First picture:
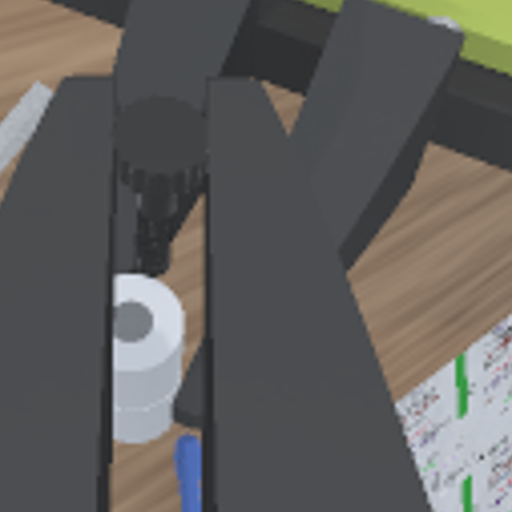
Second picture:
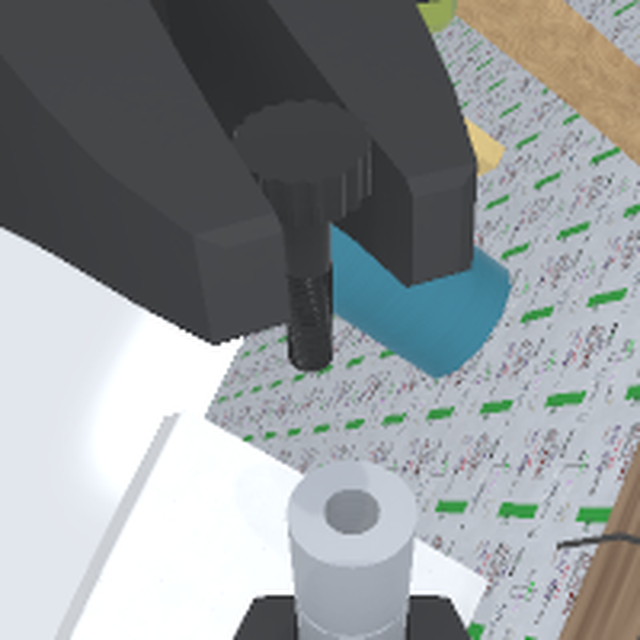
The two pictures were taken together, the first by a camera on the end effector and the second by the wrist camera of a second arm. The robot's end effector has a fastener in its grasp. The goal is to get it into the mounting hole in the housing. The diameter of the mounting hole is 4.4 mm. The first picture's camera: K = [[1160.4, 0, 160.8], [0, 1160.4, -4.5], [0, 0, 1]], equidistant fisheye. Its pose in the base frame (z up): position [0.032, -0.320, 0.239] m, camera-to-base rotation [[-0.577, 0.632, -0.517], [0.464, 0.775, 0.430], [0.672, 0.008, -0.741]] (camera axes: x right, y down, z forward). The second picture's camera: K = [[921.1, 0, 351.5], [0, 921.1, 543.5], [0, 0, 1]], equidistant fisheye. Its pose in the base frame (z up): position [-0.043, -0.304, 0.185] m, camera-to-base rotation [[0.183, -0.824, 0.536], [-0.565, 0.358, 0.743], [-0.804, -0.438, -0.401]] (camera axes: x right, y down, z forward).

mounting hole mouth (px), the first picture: [130, 321]
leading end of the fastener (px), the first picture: [152, 263]
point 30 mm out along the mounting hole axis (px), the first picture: [123, 163]
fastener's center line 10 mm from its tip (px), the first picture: [157, 195]
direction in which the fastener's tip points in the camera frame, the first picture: [-0.04, 0.70, 0.72]
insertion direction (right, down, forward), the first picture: [-0.01, 0.63, 0.78]
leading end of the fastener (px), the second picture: [311, 356]
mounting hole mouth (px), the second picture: [351, 511]
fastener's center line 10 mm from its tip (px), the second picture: [305, 245]
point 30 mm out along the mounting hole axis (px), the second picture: [351, 192]
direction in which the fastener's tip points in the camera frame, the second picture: [-0.01, 0.46, 0.89]
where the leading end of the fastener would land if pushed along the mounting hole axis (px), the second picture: [318, 504]
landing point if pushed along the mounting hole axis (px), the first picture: [152, 338]
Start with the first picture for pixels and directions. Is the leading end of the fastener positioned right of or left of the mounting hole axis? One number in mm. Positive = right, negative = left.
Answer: 2.1
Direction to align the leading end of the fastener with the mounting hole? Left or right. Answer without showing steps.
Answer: left
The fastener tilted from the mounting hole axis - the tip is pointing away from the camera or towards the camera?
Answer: towards
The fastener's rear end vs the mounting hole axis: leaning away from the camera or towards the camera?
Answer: away
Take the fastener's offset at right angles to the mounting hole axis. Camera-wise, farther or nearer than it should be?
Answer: Nearer
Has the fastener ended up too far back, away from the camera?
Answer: No
